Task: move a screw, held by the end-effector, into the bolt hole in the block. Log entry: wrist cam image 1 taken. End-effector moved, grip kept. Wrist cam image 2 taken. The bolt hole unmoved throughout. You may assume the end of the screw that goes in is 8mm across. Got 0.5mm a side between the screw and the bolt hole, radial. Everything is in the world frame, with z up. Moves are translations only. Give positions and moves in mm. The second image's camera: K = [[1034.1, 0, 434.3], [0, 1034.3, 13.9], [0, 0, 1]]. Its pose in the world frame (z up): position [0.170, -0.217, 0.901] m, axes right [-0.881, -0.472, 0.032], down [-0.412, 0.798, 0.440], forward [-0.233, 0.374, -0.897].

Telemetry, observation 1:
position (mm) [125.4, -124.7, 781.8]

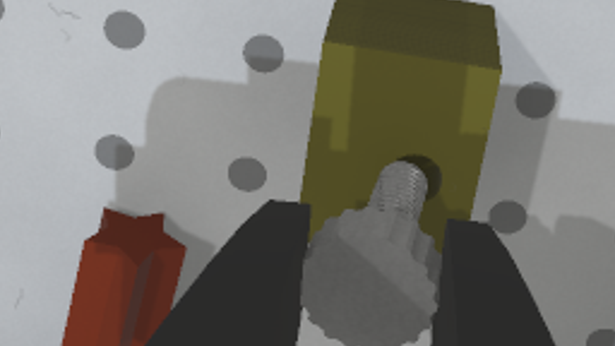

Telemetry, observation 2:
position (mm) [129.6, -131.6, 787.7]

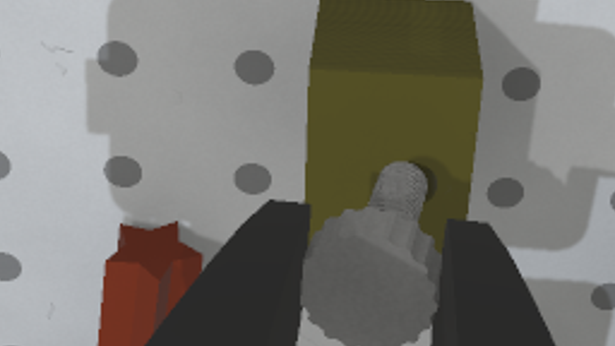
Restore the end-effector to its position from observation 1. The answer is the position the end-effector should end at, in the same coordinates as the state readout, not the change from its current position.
[125.4, -124.7, 781.8]
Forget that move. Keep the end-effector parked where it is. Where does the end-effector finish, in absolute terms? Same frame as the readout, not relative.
[129.6, -131.6, 787.7]
